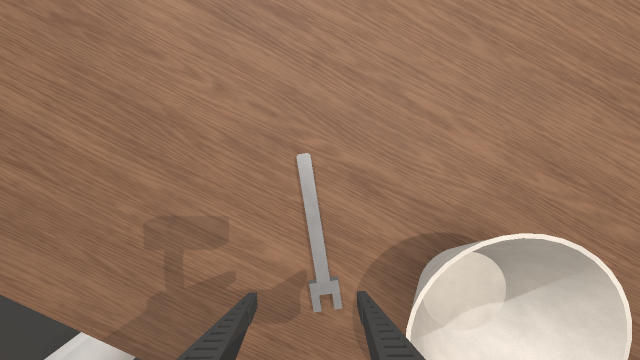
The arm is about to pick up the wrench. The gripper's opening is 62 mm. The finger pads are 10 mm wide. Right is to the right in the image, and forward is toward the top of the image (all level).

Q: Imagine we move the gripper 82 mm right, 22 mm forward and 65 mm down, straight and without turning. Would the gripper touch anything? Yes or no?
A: Yes

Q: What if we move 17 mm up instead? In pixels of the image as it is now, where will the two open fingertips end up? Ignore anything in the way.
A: (249, 318) and (361, 316)

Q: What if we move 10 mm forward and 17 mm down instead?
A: (263, 271) and (353, 269)

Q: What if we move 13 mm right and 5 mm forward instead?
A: (278, 292) and (378, 290)

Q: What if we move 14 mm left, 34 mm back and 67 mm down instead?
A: (262, 291) and (330, 290)
